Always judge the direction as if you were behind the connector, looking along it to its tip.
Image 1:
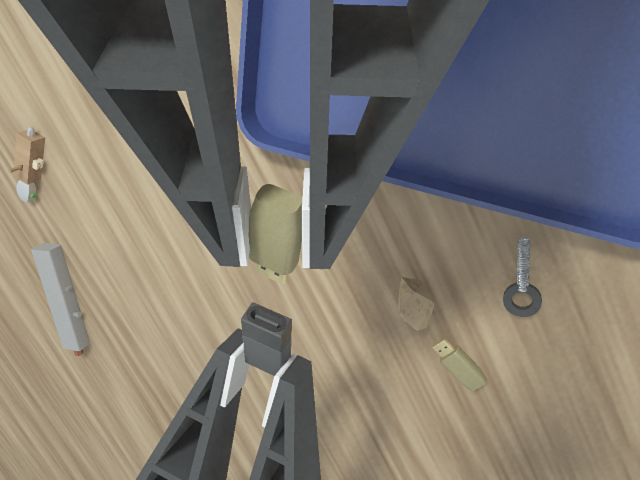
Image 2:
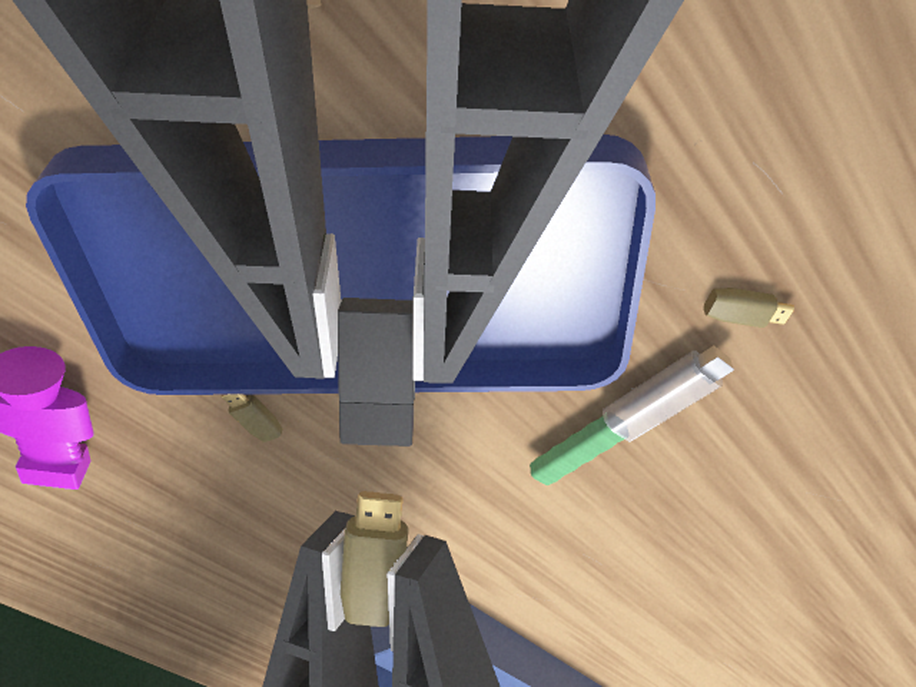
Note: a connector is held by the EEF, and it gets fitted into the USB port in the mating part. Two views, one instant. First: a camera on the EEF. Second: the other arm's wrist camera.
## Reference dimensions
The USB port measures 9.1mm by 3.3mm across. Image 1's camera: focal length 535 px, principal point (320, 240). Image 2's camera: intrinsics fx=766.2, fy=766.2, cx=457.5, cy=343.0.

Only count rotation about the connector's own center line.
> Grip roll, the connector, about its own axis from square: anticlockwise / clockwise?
clockwise

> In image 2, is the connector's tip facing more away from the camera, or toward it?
toward

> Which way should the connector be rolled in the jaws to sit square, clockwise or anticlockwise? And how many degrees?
anticlockwise, 23°
